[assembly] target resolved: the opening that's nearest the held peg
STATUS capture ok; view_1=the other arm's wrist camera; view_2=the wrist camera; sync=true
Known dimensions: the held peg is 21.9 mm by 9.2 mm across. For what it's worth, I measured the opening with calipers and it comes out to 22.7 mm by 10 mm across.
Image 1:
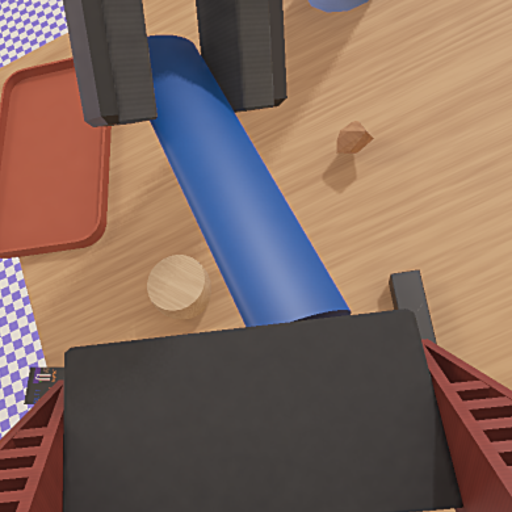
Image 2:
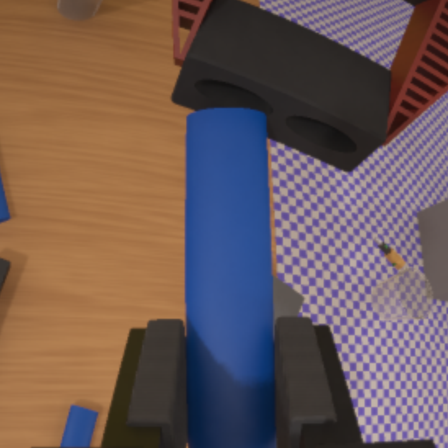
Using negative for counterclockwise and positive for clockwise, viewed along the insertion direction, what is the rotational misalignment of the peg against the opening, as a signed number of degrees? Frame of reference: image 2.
-17°
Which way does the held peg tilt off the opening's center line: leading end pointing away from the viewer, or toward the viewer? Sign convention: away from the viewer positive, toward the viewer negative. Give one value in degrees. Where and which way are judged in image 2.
-7
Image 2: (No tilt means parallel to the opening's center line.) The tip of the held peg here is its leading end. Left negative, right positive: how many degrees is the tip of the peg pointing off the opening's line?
-16°
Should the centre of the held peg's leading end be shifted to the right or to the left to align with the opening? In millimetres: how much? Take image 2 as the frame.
0.5 mm right
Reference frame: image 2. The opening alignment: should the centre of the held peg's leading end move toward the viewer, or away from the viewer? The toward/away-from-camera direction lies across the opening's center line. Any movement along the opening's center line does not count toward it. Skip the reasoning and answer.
Toward
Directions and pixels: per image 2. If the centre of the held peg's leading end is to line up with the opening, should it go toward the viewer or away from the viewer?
Toward
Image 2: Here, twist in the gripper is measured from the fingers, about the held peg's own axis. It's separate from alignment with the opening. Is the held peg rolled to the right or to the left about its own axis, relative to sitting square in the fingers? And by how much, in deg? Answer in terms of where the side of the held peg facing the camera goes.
0 degrees
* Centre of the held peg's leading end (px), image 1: (303, 327)
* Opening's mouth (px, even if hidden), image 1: (309, 336)
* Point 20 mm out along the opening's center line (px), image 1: (293, 239)
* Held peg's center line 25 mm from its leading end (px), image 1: (252, 230)
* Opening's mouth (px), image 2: (234, 97)
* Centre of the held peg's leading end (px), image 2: (226, 116)
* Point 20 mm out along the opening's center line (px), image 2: (216, 152)
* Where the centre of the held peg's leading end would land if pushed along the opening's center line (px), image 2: (228, 108)
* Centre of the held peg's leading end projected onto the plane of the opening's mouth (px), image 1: (306, 343)
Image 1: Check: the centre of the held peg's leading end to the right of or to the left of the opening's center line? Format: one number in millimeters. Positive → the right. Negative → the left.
-0.8
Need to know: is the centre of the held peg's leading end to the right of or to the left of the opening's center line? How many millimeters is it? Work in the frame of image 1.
0.8 mm left
